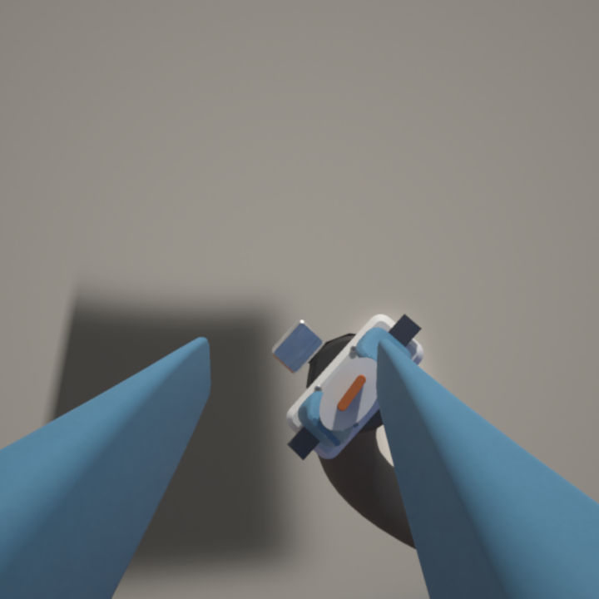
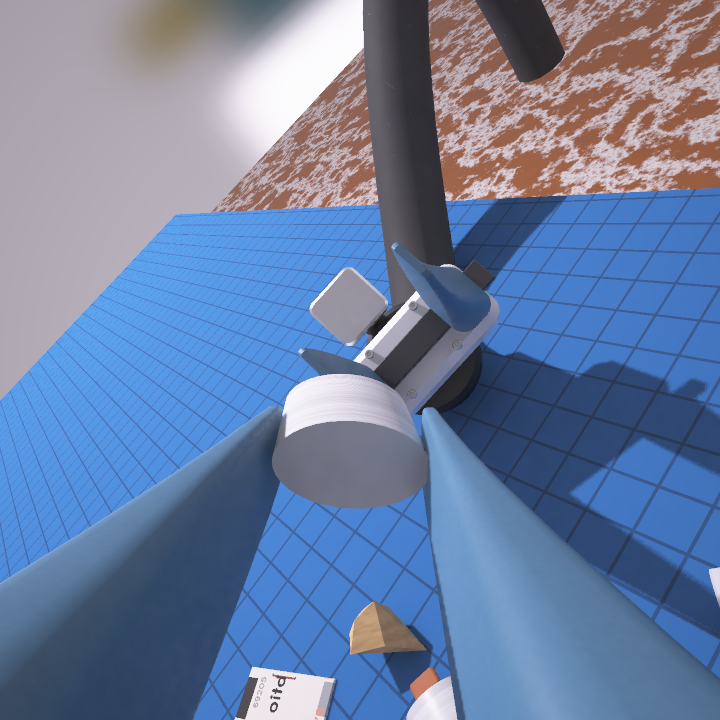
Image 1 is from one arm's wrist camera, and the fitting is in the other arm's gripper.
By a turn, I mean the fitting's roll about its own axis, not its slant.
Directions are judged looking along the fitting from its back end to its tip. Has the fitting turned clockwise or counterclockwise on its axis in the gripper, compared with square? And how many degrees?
clockwise, 6°
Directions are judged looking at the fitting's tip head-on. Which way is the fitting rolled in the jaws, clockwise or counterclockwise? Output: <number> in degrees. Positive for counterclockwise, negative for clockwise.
6
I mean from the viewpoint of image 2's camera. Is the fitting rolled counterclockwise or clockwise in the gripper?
clockwise
